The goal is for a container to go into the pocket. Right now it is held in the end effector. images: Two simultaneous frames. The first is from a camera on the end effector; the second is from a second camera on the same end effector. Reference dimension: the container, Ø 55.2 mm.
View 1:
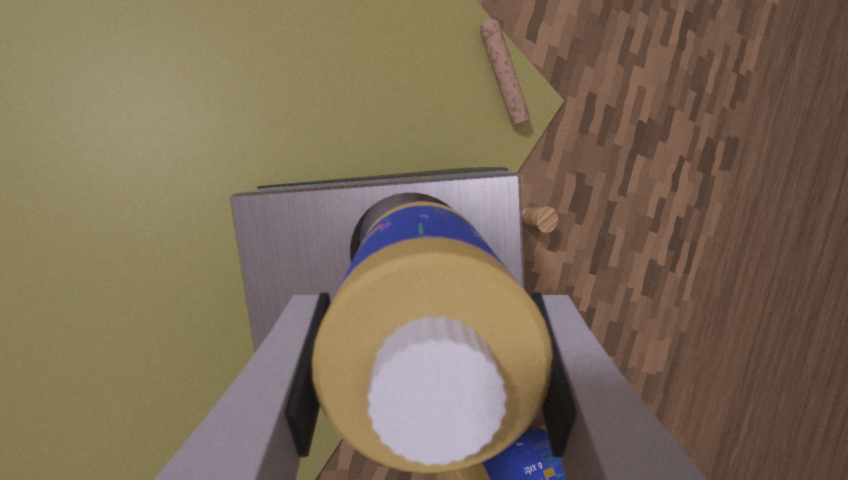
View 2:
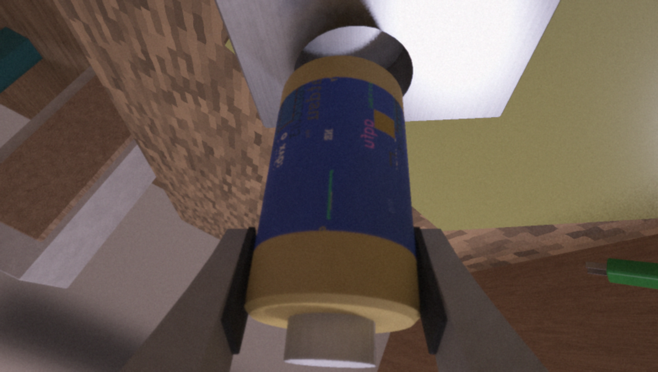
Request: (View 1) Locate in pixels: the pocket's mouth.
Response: (411,253)
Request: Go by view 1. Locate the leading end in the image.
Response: (422,263)
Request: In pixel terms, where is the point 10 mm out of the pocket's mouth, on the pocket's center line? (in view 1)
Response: (410,258)
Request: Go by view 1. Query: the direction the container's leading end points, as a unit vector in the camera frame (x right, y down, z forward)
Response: [-0.05, -0.21, 0.98]
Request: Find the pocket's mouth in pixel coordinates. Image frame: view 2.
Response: (353,79)
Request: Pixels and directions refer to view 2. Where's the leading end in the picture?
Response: (342,102)
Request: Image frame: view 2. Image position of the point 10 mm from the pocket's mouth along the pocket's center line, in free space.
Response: (353,94)
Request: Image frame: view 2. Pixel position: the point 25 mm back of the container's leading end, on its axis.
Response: (340,145)
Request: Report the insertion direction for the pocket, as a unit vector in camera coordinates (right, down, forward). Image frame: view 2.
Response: [0.00, -0.87, 0.50]
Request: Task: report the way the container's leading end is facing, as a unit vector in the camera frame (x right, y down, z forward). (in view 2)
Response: [0.05, -0.85, 0.52]
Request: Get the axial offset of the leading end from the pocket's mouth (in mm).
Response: 16.0
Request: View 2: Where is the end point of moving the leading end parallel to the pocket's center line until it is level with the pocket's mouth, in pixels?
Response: (341,78)
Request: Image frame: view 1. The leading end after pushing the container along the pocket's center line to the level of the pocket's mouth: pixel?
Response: (422,255)
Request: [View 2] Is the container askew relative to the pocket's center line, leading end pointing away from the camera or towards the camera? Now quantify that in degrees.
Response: 1 deg away
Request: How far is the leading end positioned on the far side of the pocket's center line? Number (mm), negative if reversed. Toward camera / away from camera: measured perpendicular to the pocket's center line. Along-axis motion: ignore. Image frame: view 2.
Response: -1.2
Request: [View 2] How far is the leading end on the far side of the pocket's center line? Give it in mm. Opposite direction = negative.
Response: -1.2
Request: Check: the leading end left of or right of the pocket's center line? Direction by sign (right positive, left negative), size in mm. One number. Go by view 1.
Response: +5.6
